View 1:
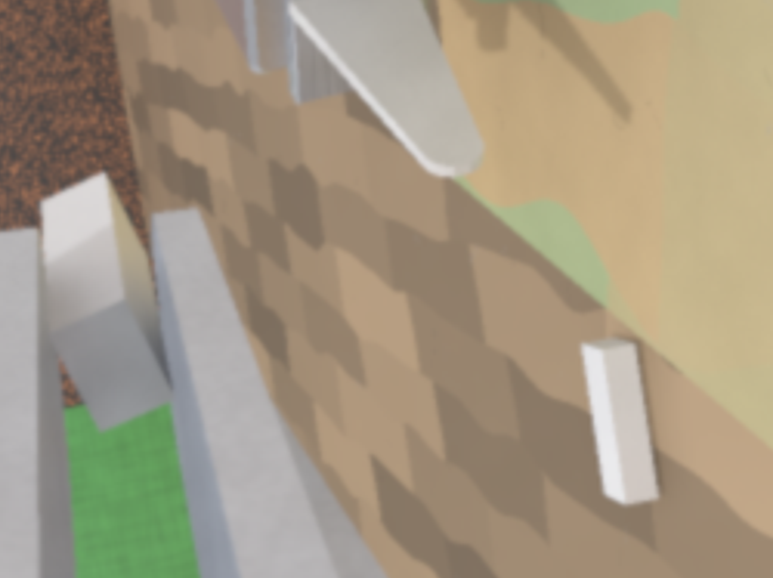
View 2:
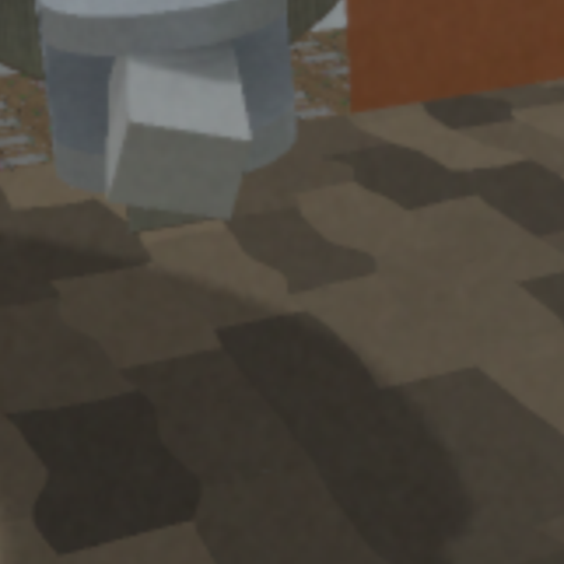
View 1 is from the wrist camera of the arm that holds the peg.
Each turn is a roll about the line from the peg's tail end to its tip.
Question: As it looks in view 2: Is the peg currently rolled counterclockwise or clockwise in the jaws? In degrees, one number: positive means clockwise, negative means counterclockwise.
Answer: 19.0
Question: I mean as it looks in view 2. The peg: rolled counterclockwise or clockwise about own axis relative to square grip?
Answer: Clockwise
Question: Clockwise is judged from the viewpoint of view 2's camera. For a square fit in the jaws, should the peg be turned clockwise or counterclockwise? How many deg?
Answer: 19.0 degrees counterclockwise
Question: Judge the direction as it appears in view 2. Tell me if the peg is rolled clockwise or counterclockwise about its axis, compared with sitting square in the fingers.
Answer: Clockwise
